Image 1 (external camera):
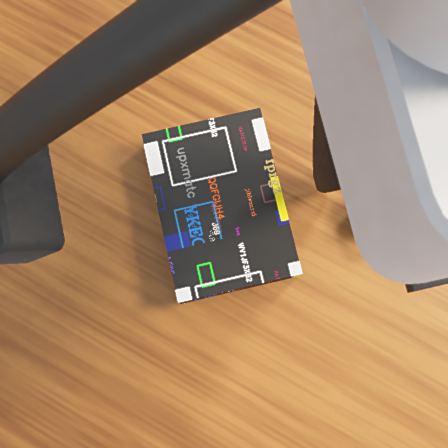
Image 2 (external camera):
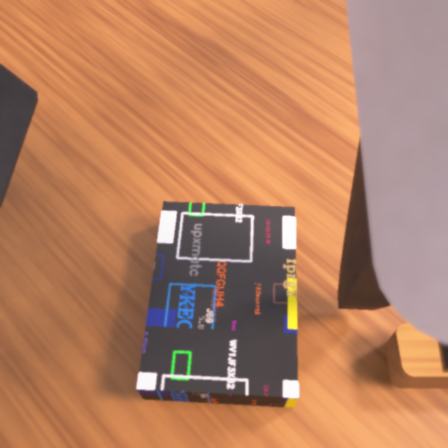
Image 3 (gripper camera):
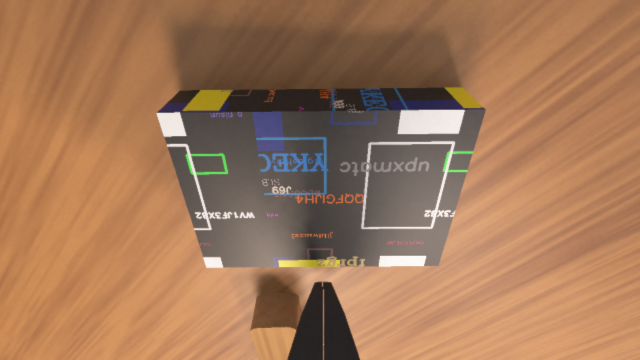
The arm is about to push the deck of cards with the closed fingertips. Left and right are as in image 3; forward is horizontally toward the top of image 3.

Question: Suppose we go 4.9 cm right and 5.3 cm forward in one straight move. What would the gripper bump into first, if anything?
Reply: The deck of cards
